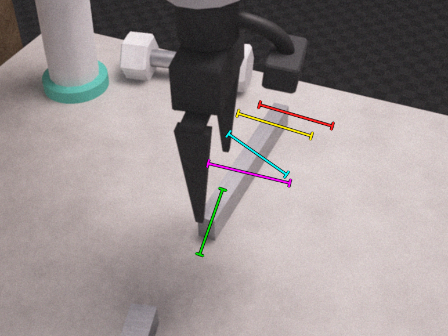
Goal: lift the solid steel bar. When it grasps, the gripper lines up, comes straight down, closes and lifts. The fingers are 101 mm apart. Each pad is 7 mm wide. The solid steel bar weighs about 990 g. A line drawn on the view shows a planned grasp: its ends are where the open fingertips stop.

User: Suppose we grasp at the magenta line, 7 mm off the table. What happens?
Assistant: It's held firmly, and lifts cleanly.
